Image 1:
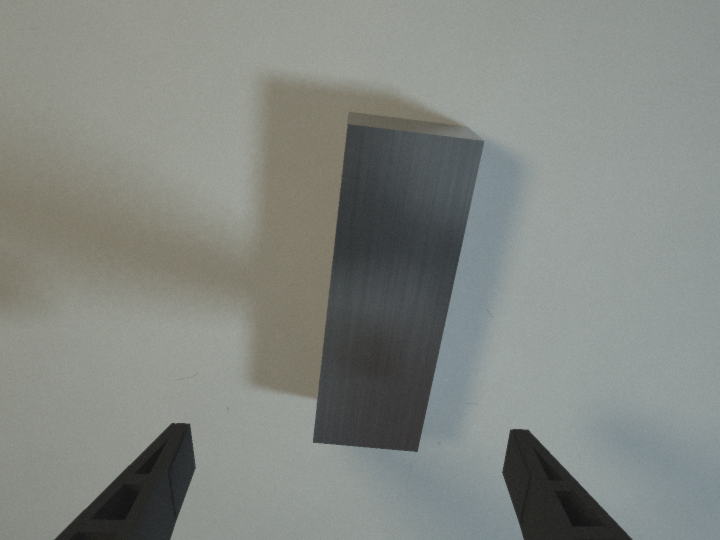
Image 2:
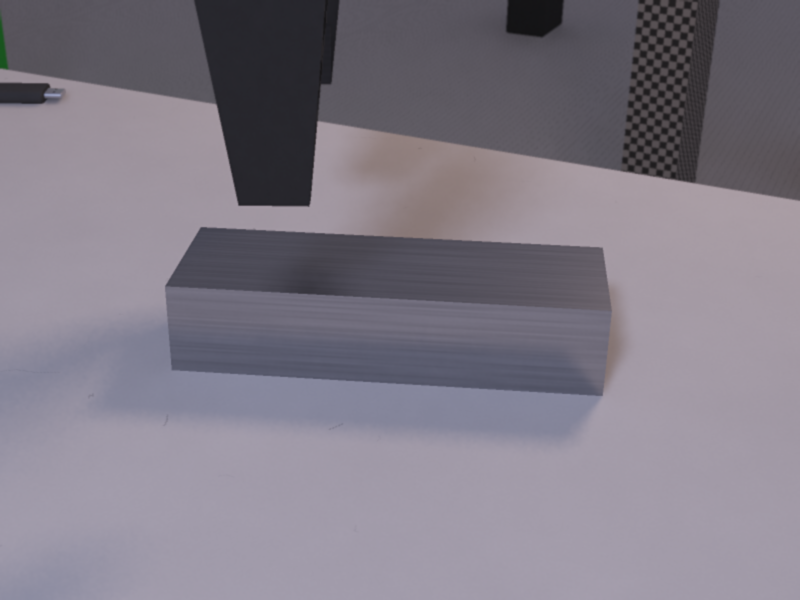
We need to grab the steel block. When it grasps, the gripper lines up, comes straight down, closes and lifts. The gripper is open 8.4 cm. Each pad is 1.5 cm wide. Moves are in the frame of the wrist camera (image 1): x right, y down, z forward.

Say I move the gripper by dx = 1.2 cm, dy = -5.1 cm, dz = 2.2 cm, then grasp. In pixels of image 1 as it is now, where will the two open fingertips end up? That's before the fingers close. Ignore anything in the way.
(254, 255) and (526, 262)

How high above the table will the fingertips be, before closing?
1.4 cm

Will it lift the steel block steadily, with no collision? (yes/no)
yes

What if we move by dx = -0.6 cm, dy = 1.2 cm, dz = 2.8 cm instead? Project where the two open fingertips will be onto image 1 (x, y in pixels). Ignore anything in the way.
(201, 452) and (462, 456)

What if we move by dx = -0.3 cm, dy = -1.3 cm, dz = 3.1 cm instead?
(213, 373) and (470, 378)

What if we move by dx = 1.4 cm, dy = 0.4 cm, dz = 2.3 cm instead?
(262, 433) and (531, 438)
